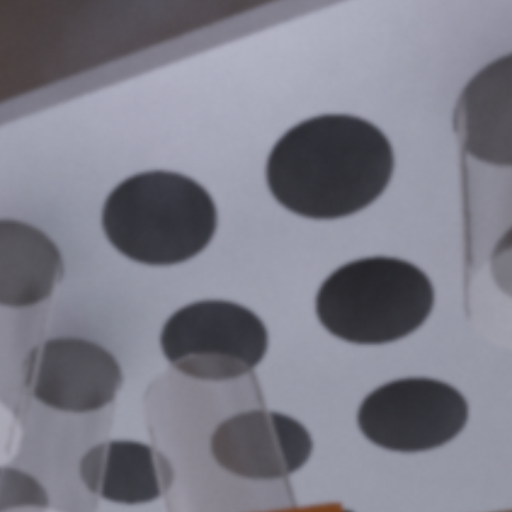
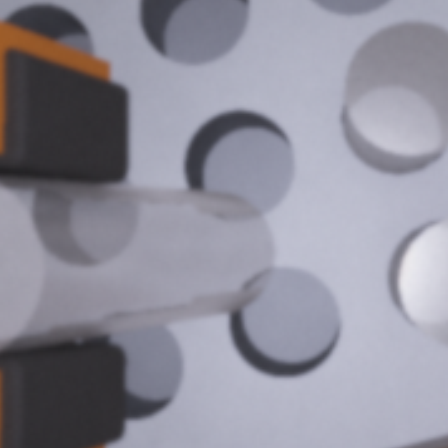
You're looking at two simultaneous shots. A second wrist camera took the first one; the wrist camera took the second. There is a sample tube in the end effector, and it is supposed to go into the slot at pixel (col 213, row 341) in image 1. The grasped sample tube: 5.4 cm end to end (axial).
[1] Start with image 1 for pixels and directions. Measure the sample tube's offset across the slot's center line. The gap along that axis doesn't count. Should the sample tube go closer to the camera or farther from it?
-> Farther

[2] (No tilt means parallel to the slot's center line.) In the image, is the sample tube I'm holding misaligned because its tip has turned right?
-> No

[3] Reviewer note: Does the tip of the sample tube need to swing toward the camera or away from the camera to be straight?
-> The tip needs to swing 3° toward the camera.
